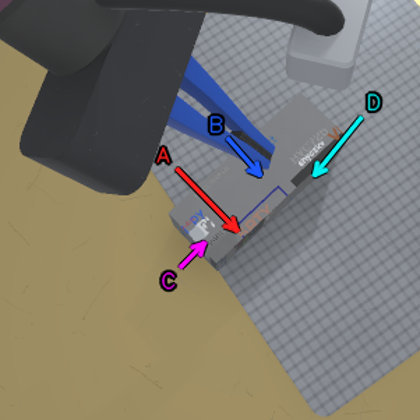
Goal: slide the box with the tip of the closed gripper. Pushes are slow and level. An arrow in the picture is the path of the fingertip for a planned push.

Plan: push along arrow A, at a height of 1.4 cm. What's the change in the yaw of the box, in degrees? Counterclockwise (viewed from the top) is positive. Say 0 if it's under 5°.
30
